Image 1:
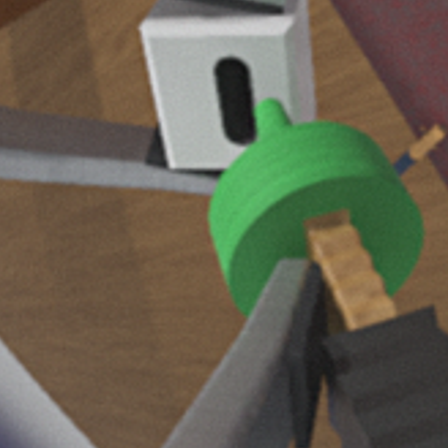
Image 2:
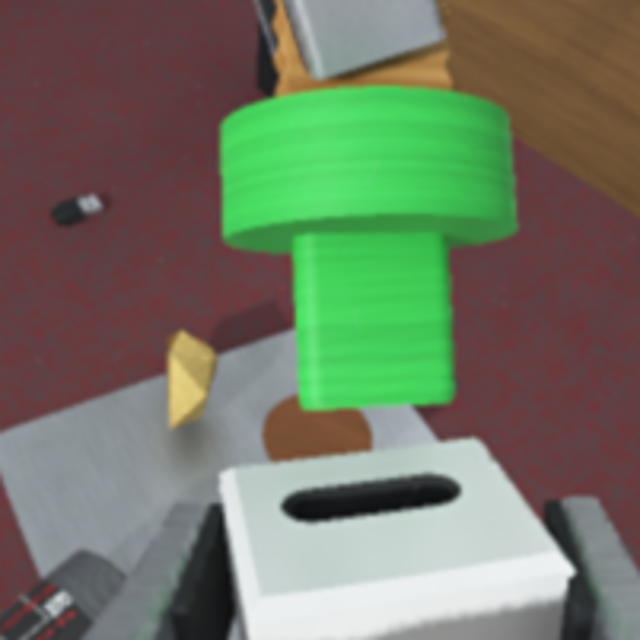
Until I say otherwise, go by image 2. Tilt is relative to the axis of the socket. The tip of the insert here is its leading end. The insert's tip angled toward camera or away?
toward
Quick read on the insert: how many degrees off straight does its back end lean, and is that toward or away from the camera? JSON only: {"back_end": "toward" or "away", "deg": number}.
{"back_end": "away", "deg": 23.5}
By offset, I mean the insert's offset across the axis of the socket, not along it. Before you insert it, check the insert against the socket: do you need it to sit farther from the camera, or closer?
Closer
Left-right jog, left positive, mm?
0.9 mm
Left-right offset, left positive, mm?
-0.9 mm
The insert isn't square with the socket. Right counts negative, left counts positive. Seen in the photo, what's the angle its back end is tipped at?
1.9°
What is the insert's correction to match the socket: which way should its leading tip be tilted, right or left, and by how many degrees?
Left, 1.9 degrees
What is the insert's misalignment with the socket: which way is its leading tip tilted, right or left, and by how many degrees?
Right, 1.9 degrees
